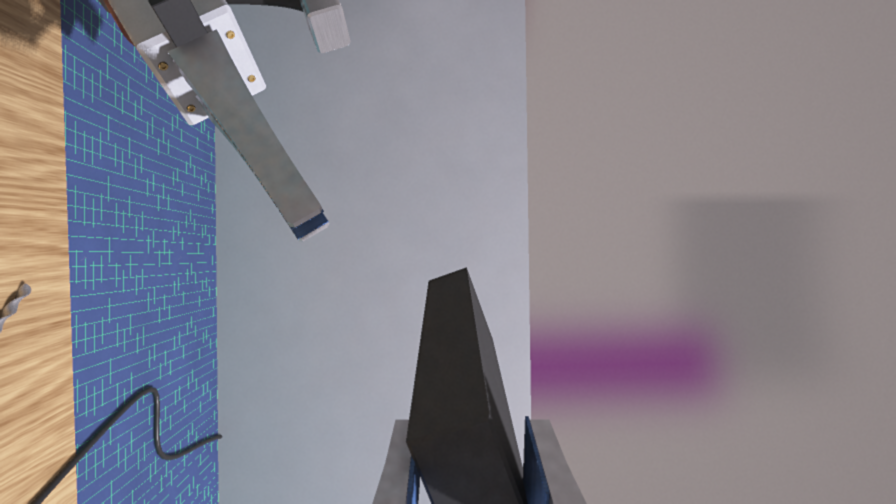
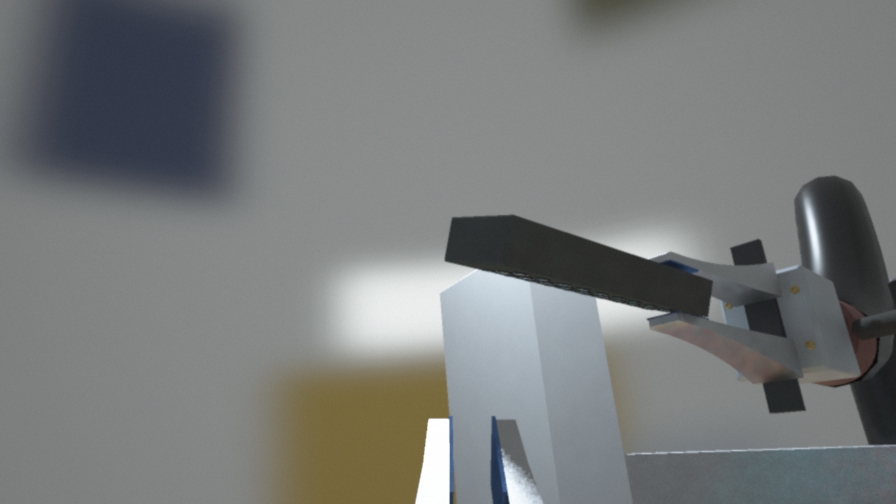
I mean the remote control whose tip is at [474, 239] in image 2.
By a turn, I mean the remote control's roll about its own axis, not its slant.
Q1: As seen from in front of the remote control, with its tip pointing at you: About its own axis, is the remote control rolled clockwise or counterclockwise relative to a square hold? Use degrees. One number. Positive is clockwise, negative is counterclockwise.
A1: 20
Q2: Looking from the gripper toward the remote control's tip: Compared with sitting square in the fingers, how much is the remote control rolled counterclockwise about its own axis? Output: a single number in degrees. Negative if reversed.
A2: 20
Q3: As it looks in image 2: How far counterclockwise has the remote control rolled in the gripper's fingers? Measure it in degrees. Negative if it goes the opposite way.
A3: -20
